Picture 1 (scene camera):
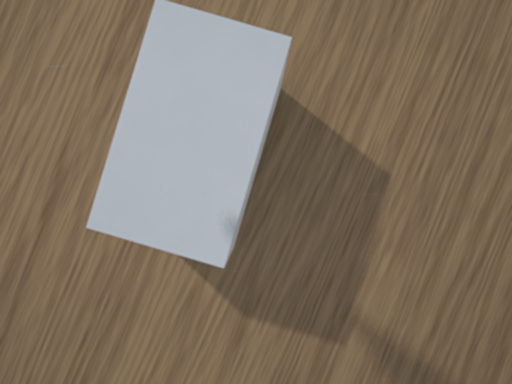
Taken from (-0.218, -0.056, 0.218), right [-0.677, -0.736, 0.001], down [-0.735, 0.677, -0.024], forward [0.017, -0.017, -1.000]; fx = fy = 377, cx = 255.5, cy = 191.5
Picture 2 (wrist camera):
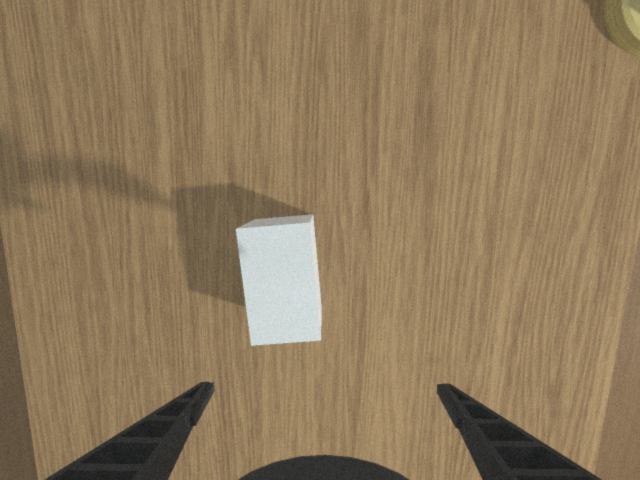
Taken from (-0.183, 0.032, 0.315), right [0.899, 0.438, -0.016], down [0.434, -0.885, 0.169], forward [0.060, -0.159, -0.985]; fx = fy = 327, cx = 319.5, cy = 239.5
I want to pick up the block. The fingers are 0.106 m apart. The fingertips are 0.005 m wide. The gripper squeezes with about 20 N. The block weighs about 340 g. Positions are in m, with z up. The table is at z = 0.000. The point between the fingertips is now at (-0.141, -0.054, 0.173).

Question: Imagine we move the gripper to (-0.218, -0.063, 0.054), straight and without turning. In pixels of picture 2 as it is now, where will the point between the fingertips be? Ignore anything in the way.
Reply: (235, 269)

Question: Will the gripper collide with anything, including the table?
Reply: Yes.
